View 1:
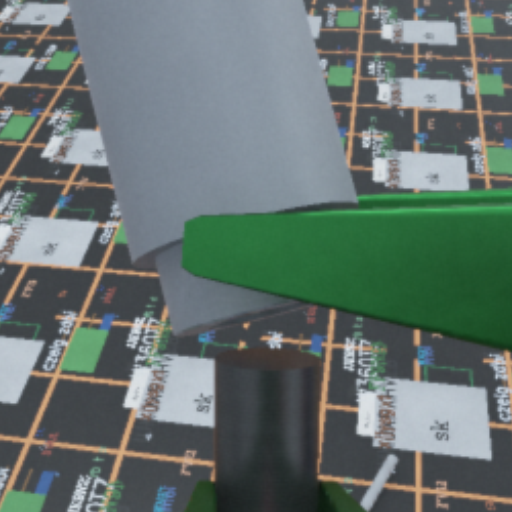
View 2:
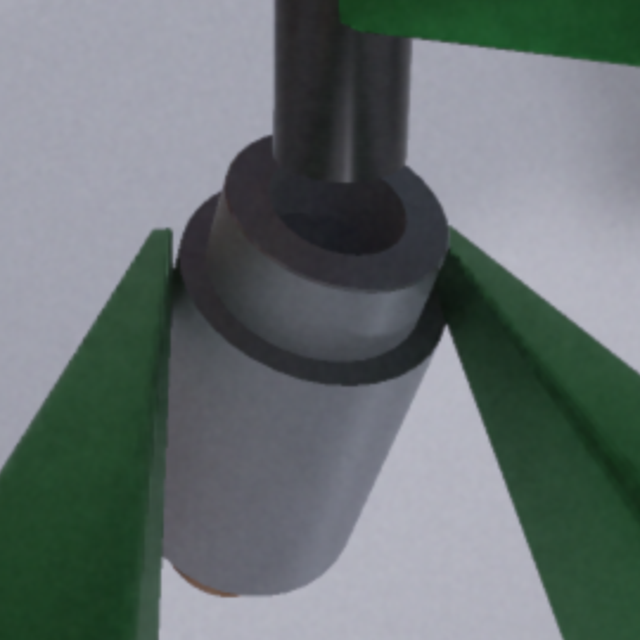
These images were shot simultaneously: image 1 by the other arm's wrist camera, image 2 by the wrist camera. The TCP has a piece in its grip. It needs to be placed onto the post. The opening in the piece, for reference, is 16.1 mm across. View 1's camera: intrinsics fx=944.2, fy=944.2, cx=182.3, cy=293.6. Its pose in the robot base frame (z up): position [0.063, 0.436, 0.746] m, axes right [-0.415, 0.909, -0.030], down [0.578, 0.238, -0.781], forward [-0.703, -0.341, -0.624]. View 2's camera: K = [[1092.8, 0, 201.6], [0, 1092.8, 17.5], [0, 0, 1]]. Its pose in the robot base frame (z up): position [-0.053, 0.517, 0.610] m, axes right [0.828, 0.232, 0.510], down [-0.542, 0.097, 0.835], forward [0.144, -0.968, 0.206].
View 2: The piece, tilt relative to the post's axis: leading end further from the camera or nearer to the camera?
Nearer

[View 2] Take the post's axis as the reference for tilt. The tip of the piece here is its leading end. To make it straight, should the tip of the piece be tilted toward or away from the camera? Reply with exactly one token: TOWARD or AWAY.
AWAY

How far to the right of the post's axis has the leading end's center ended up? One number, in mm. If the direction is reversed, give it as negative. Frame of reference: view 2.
0.0

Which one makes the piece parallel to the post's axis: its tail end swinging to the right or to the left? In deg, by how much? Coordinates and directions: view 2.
Right, 13.5°
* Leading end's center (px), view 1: (265,314)
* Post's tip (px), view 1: (267,358)
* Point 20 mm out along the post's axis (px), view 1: (269,216)
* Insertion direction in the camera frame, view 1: [0.00, 0.99, 0.15]
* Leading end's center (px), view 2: (337,203)
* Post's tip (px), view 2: (339,153)
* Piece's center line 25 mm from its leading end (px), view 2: (287,348)
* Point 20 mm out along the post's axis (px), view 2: (335,310)
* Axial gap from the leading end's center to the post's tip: 6.3 mm
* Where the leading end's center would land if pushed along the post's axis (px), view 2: (339,151)
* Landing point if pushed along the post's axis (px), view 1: (264,358)
